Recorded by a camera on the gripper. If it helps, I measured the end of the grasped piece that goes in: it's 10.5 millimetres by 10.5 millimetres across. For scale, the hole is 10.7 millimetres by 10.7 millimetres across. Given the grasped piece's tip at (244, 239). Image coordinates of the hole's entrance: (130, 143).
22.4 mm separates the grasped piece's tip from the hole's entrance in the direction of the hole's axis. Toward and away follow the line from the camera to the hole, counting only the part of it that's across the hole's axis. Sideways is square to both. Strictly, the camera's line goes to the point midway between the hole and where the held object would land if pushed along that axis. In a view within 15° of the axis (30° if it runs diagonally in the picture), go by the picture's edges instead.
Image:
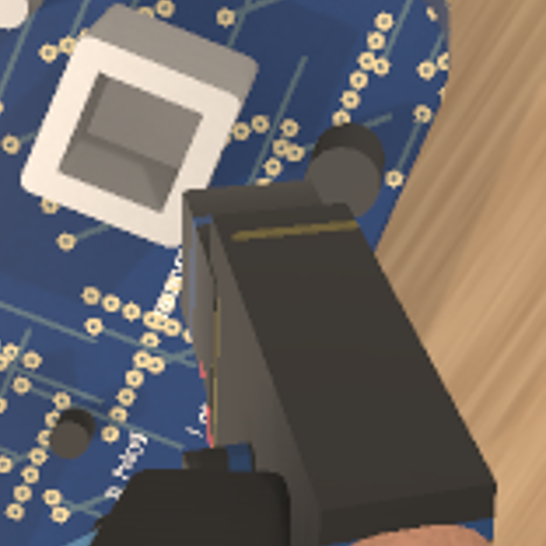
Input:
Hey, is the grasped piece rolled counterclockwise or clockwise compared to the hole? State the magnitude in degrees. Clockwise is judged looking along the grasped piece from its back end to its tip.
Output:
counterclockwise, 21°
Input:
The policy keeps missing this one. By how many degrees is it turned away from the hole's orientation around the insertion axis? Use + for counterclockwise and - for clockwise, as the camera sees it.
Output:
21°
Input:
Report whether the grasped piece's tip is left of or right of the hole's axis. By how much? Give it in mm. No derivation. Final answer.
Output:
right, 12.8 mm
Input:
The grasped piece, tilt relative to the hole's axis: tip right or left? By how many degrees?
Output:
left, 19°
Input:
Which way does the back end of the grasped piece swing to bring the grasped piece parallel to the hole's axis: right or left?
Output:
left
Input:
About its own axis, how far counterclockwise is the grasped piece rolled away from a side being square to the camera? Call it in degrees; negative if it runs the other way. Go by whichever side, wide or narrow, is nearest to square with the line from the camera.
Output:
-20
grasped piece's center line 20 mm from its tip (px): (296, 368)
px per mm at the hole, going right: 10.6
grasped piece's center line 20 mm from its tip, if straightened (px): (207, 341)
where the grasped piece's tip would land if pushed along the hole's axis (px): (275, 155)
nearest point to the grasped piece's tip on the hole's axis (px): (75, 225)
